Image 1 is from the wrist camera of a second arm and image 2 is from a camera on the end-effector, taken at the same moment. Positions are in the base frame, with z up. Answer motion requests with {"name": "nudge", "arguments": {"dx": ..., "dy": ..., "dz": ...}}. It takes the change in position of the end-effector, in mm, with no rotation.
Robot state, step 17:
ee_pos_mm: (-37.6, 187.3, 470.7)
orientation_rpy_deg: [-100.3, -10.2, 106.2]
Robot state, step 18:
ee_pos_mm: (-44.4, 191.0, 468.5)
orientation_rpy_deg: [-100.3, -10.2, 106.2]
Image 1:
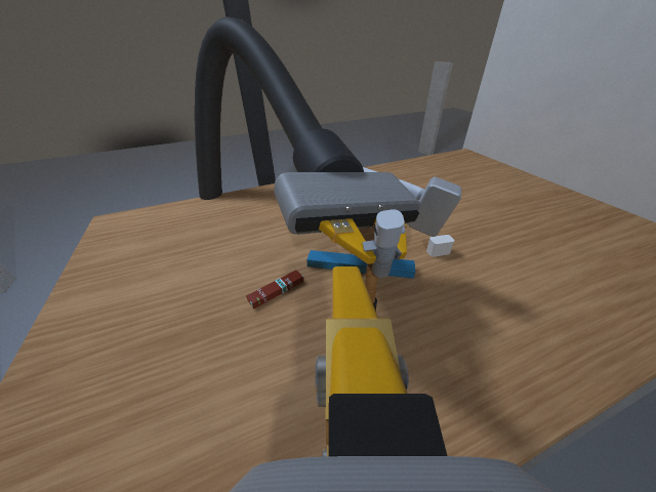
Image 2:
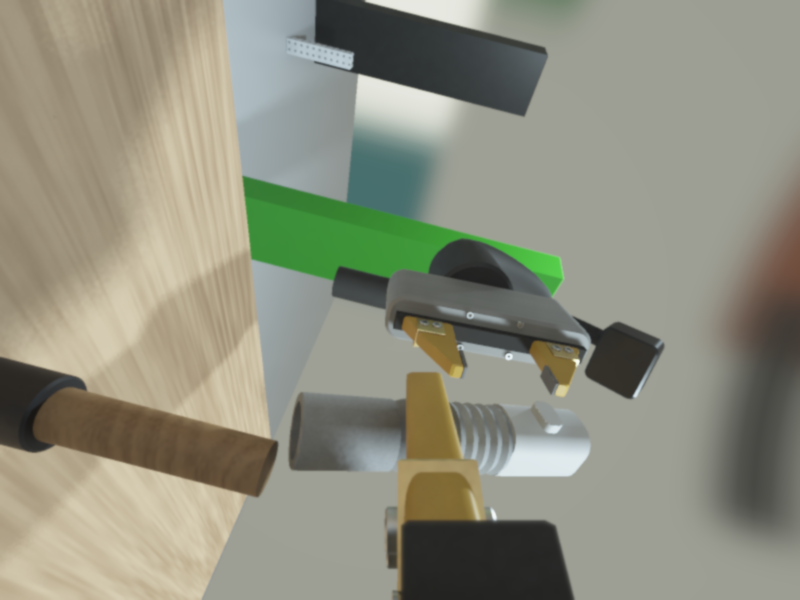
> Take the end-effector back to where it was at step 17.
{"name": "nudge", "arguments": {"dx": 6.8, "dy": -3.7, "dz": 2.2}}

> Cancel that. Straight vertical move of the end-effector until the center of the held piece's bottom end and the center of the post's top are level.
{"name": "nudge", "arguments": {"dx": 0.0, "dy": 0.0, "dz": -3.1}}
